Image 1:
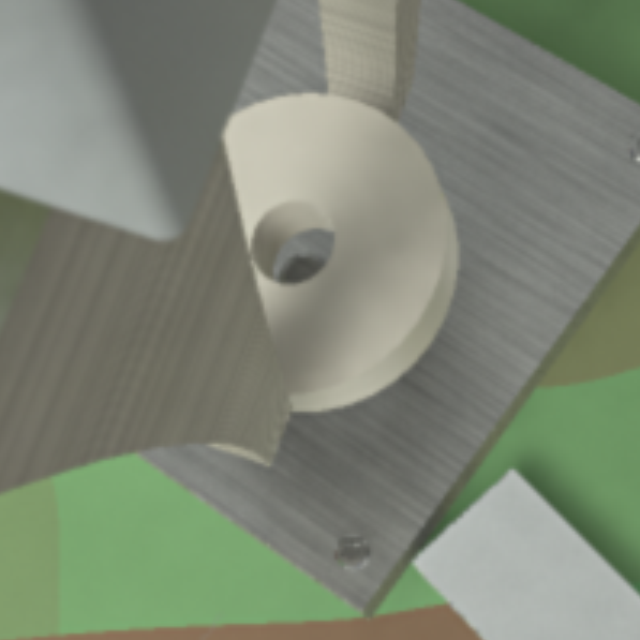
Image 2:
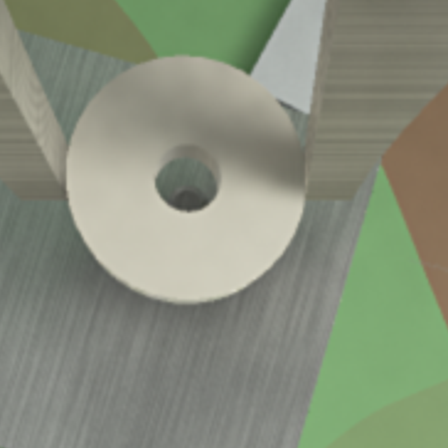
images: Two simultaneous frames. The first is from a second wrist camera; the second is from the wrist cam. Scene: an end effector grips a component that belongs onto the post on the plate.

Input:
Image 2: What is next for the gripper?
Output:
Swing the component's top 5° left and 7° away from the camera, pivoting on its bottom. Shift the component 2 mm toward the camera. Then push it straight on.
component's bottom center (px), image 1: [312, 268]
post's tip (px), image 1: [304, 274]
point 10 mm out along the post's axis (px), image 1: [289, 237]
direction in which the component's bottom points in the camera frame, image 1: [0.22, 0.12, 0.97]
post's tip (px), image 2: [187, 204]
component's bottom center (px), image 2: [185, 189]
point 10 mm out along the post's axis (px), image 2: [182, 184]
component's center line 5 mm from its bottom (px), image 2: [187, 182]
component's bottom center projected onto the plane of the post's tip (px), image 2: [186, 194]
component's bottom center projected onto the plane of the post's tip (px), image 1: [316, 277]
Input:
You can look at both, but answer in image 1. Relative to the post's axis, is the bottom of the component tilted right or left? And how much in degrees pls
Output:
right, 8°
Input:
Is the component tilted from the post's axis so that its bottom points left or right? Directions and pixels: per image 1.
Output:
right
